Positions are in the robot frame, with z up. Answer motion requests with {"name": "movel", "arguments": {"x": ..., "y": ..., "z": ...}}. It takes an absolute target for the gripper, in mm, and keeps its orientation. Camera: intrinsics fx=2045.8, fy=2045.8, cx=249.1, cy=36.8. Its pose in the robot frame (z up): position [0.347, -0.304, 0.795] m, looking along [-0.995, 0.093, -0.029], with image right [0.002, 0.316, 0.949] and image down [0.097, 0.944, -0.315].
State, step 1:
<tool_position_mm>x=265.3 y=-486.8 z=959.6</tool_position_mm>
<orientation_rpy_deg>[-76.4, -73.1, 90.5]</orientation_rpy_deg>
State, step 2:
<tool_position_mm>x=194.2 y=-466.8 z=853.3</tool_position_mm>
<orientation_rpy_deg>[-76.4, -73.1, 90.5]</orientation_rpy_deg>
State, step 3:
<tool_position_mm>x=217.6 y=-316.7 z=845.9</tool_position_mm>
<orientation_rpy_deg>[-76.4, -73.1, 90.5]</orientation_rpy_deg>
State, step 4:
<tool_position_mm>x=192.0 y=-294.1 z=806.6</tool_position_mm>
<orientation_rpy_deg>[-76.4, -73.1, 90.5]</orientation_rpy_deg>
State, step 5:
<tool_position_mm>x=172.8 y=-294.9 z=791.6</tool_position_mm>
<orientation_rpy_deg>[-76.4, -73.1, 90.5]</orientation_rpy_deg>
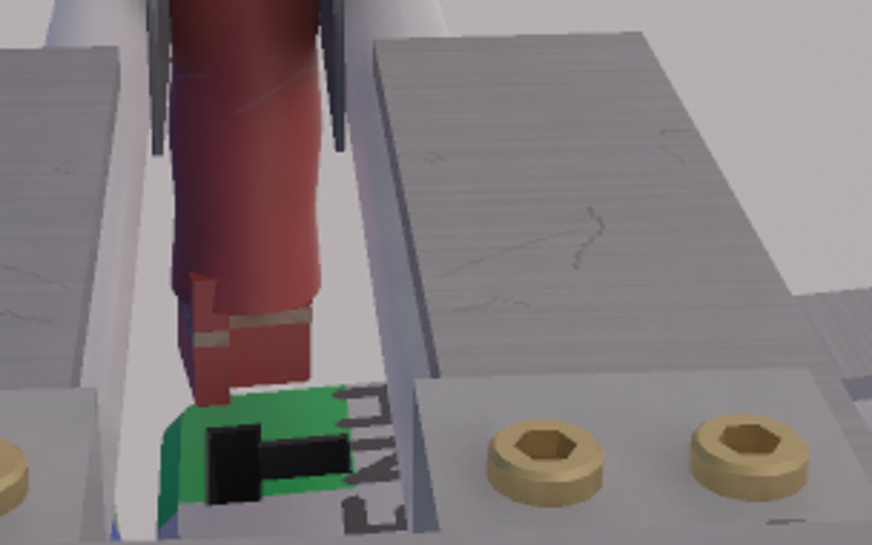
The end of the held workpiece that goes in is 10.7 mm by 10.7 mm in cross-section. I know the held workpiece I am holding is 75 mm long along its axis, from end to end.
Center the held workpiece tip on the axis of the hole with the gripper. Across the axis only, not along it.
{"name": "movel", "arguments": {"x": 178.1, "y": -293.1, "z": 793.3}}
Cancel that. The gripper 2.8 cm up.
{"name": "movel", "arguments": {"x": 172.8, "y": -294.9, "z": 819.6}}
